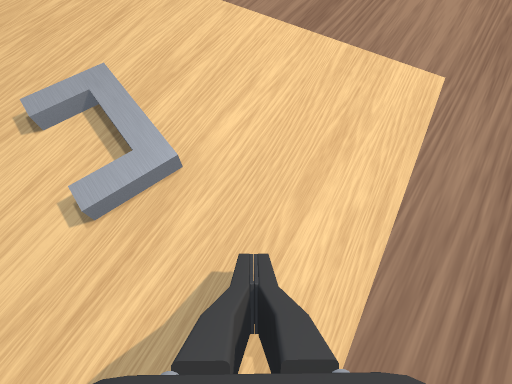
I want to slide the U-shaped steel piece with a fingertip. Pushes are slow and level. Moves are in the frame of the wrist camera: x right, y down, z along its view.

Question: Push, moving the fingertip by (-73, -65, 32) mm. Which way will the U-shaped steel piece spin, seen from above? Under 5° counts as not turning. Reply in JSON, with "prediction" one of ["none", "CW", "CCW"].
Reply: {"prediction": "none"}
